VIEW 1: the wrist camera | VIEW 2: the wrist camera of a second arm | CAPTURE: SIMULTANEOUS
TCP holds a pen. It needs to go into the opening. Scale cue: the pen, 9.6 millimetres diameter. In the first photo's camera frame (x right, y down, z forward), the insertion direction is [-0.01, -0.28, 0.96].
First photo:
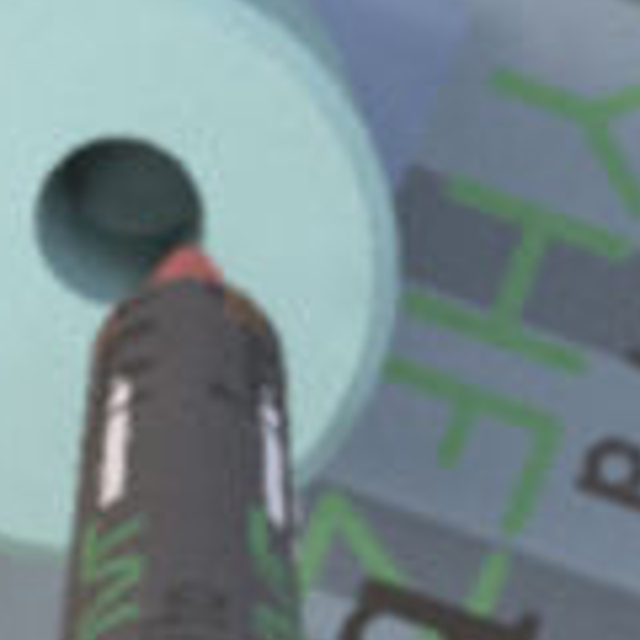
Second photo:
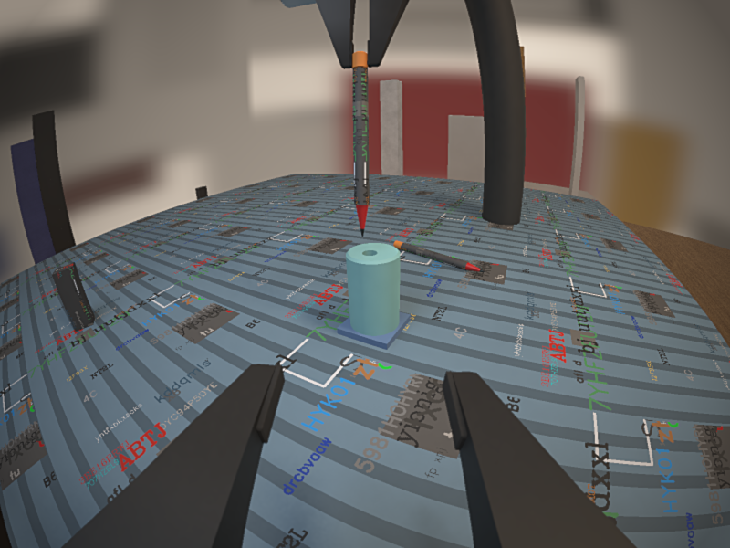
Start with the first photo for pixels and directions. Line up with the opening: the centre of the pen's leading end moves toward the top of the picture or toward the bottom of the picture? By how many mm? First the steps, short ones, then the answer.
Leading end at [190, 246], opening at [119, 222]
Gap along the axis ≈ 11.5 mm
Pushed straight in, it lands at [193, 215]
Its miss has a component of 6.9 px toward the top of the picture
Scale that way ≈ 17.07 px/mm
Offset = 6.9 / 17.07 = 0.4 mm
Final answer: down, 0.4 mm

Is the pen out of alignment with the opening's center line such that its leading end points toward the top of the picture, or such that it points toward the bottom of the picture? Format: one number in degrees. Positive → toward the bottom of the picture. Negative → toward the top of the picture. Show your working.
Leading end at [190, 246]
50 mm back along its center line: [182, 615]
If it were straight, that would be at [175, 445]
The difference has a component of 173.4 px toward the bottom of the picture
At about 24.36 px/mm, that's 173.4 / 24.36 = 7.1 mm
Its rear end leans asin(7.1 / 50) = 8° that way, so its leading end points toward the top of the picture
Final answer: -8
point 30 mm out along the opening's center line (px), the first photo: [98, 313]
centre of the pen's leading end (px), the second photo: [362, 236]
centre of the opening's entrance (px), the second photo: [369, 252]
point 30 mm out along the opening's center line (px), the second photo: [368, 208]
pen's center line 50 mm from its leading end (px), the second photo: [361, 157]
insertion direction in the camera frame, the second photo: [0.02, 0.90, 0.43]
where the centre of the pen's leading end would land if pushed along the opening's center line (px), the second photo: [363, 253]

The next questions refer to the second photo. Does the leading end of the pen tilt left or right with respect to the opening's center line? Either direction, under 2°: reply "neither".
neither
